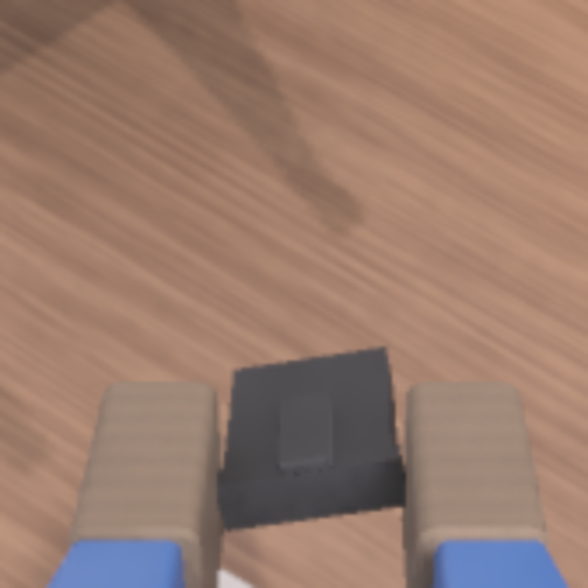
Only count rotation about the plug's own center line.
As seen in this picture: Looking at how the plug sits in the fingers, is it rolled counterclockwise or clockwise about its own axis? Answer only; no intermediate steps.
Counterclockwise

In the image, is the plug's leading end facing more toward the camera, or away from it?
Away
